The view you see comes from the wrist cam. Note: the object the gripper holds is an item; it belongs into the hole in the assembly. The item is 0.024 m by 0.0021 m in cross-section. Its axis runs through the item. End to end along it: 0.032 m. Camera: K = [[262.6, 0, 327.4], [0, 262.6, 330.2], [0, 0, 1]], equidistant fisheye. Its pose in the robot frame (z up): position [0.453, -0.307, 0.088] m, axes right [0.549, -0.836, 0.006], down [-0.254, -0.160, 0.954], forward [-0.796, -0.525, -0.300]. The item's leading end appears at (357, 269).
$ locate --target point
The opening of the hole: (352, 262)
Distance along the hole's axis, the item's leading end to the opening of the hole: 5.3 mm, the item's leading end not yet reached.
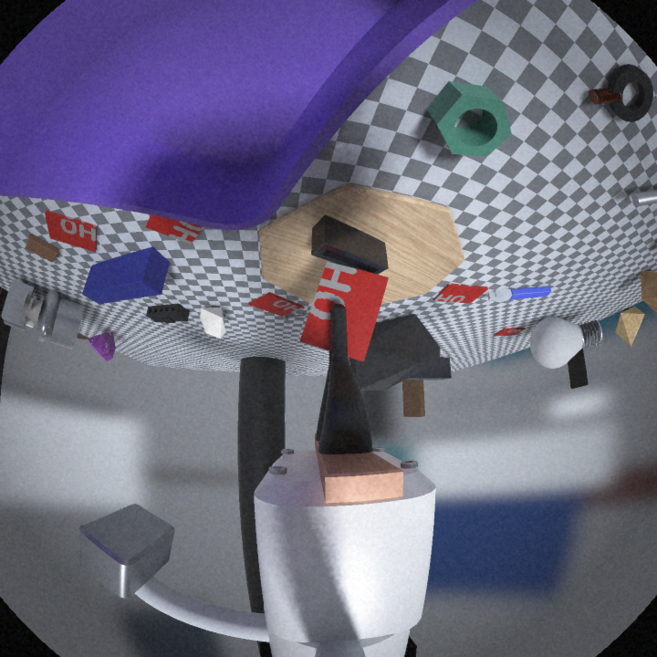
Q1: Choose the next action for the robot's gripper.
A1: Tilt the item's back end 20° right and 9° toward the camera, pivoting on its leading end. Turn it 41° clockwise, as seen from its back end. Shift the item 0.2 cm left and 0.3 cm away from the camera. Then guide it straight in.
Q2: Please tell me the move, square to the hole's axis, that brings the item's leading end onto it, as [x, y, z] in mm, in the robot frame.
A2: [-3.4, -0.3, 0.0]
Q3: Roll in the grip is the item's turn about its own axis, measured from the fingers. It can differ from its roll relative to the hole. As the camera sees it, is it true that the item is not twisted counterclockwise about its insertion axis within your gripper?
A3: No
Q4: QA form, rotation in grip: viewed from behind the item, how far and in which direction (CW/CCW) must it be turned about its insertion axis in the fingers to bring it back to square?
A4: 10° CW
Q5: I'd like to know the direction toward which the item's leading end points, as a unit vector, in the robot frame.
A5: [0.33, -0.16, -0.93]
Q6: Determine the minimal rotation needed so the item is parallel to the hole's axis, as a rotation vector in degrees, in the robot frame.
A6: [9, 19, 0]
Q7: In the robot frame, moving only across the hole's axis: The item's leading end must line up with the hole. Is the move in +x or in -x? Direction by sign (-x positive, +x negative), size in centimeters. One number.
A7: 0.3
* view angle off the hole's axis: 58°
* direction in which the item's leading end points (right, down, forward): [0.31, -0.95, 0.10]
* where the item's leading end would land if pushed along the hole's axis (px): (356, 258)
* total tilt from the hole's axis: 22°
